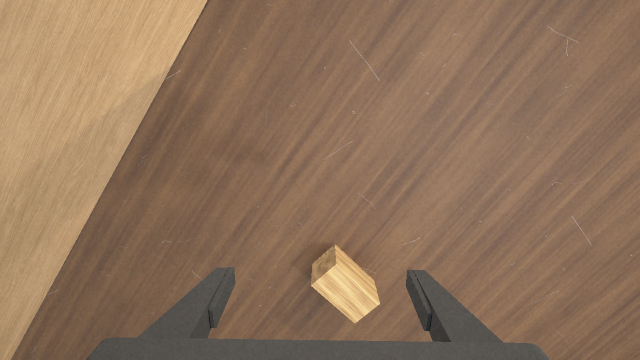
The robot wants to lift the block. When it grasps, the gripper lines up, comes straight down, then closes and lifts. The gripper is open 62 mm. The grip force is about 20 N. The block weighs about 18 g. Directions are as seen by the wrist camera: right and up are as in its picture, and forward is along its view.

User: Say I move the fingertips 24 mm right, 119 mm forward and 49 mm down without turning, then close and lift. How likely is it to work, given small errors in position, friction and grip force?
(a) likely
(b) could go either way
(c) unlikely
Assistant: b
